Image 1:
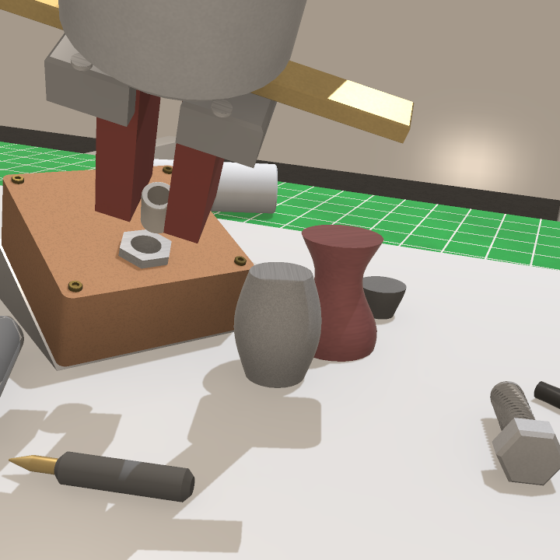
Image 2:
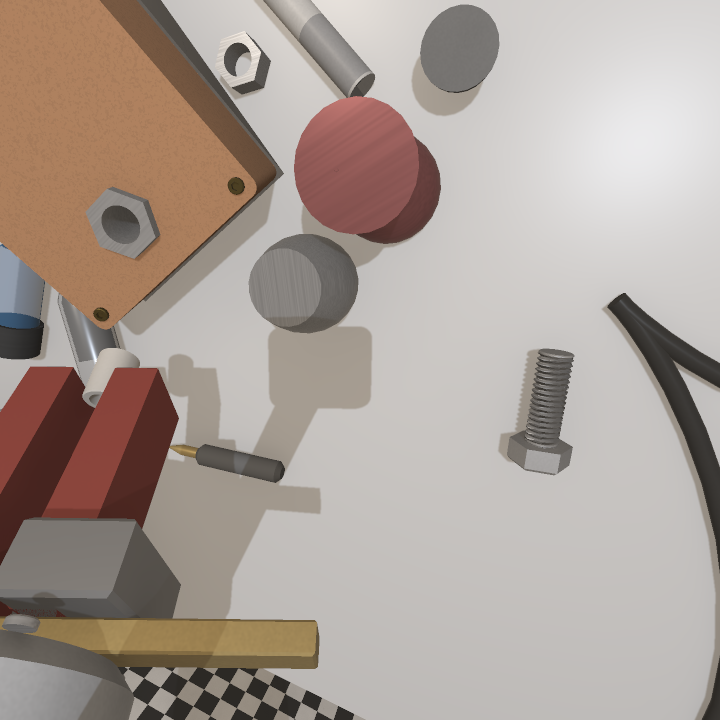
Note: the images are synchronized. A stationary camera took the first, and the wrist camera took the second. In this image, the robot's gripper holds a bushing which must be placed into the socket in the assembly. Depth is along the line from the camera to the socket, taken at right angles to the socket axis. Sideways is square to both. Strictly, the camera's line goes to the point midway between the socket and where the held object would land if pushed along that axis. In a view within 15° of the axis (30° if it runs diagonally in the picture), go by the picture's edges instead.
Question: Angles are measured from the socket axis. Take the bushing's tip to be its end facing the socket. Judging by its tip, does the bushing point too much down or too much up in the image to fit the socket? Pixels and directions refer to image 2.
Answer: up
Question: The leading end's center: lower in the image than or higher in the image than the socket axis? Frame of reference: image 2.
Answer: Lower
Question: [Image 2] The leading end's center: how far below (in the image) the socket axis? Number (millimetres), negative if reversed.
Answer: 30.3
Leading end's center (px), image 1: [157, 219]
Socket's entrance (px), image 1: [146, 244]
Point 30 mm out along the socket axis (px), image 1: [157, 180]
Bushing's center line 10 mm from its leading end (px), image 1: [158, 203]
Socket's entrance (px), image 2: [120, 225]
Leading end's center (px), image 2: [120, 359]
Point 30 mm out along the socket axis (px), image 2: [69, 250]
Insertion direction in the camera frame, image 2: [0.03, -0.48, 0.88]
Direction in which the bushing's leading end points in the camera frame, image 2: [0.01, -0.80, 0.59]
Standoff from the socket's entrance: 33.6 mm
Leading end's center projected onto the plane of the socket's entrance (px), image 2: [164, 314]
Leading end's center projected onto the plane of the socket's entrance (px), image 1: [143, 295]
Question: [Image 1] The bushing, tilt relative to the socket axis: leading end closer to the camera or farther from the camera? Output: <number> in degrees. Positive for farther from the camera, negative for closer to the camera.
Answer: 24
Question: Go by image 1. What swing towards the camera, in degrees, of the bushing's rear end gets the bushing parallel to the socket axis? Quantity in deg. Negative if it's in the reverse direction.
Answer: -24
